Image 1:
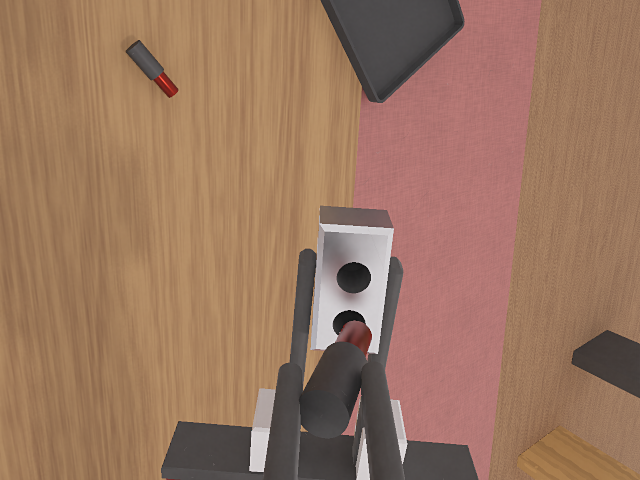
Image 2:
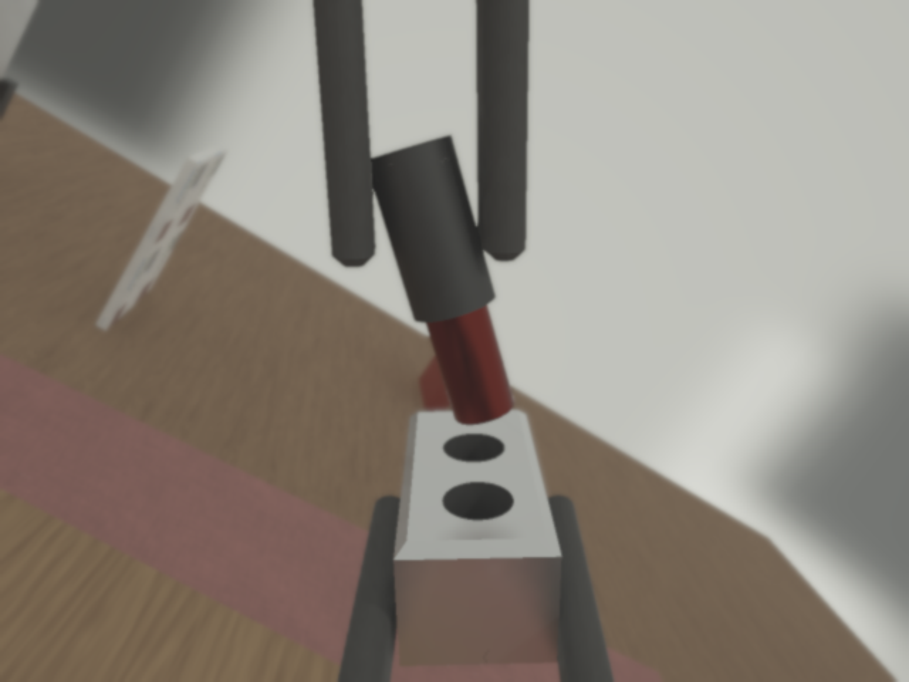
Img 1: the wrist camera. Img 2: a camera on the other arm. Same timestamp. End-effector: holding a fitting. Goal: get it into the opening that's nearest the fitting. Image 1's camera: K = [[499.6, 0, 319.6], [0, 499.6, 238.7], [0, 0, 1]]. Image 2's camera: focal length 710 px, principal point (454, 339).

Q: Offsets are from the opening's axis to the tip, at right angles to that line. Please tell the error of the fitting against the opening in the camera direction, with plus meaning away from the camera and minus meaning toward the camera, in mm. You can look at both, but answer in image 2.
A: +4.1 mm
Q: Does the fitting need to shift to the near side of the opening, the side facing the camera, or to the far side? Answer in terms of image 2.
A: near
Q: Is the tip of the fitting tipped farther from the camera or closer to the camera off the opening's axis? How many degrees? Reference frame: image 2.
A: closer, 3°
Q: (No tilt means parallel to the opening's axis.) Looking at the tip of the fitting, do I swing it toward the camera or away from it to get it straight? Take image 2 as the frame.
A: Away
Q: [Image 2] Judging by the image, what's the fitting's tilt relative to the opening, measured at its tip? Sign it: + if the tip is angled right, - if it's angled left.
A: 15°
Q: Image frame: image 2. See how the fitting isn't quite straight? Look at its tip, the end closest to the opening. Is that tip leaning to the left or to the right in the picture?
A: Right
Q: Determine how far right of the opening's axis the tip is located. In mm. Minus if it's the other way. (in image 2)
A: 1.1
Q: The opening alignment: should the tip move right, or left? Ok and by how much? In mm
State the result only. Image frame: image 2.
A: left, 1.1 mm
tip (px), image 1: (356, 334)
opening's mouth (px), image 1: (349, 324)
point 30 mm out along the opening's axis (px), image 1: (354, 388)
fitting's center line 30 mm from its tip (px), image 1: (330, 395)
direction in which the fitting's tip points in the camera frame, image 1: [0.26, -0.27, 0.93]
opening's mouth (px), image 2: (478, 500)
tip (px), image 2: (485, 411)
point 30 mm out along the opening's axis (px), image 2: (476, 293)
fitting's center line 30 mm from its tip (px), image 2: (424, 203)
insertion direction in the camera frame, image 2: [0.02, 0.94, 0.33]
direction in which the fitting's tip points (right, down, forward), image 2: [0.27, 0.93, 0.25]
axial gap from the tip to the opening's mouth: 11.7 mm
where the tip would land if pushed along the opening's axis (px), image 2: (485, 485)
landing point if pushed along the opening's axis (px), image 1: (354, 313)
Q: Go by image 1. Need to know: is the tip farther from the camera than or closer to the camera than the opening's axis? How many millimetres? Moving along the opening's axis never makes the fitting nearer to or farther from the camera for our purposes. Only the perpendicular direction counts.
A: closer, 3.8 mm
